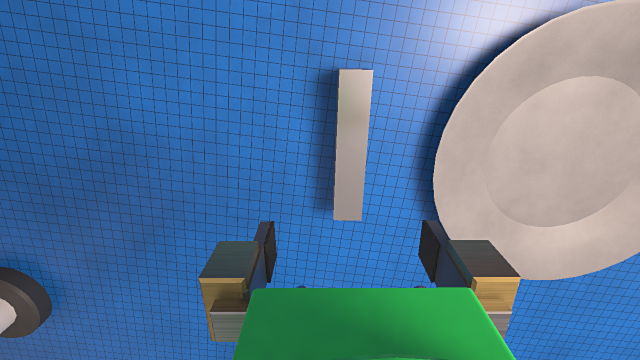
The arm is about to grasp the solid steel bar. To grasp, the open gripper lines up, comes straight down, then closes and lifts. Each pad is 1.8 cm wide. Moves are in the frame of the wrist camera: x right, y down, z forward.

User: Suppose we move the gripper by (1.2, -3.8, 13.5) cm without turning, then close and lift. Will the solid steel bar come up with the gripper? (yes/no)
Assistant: yes
